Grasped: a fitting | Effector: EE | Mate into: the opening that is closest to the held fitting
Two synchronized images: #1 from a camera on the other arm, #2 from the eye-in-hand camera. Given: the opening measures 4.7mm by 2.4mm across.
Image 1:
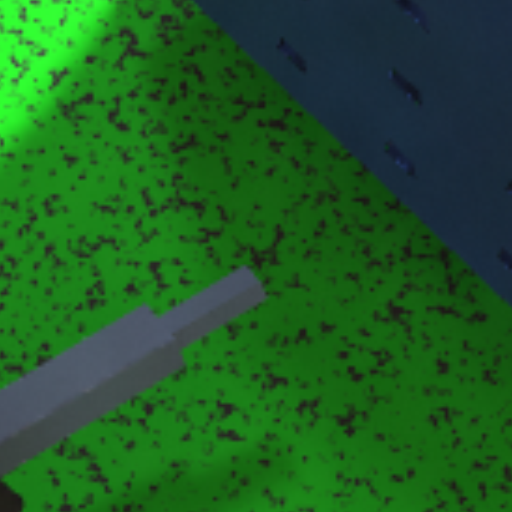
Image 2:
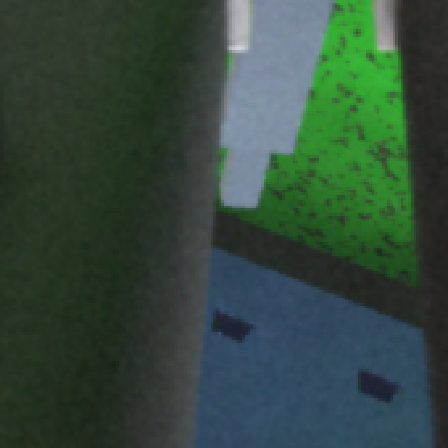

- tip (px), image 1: (255, 280)
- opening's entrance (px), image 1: (400, 158)
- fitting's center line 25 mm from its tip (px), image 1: (47, 405)
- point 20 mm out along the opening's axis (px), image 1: (255, 269)
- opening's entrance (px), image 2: (230, 326)
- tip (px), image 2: (239, 198)
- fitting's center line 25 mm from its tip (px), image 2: (280, 35)
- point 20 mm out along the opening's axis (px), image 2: (223, 219)
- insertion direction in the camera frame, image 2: [0.00, 0.72, 0.70]
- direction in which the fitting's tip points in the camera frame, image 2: [-0.18, 0.71, 0.68]
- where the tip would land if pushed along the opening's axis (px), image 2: (245, 304)
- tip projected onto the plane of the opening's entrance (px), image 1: (397, 171)
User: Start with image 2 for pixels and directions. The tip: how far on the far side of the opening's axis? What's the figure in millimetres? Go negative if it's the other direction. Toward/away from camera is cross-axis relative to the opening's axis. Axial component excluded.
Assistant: 2.5
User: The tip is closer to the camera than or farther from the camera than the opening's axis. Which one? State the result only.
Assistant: farther
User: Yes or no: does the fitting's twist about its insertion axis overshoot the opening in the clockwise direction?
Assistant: No
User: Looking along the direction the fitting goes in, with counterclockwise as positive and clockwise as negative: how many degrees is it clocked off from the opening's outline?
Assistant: 24°
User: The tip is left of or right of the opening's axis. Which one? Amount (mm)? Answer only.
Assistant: right, 1.7 mm
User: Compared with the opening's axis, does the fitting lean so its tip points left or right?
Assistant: left
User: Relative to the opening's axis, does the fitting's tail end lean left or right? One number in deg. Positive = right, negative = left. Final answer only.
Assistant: 10
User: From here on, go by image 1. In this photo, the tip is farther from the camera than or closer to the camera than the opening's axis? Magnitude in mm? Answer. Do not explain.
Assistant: farther, 2.9 mm
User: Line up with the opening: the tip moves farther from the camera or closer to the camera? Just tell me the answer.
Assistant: closer
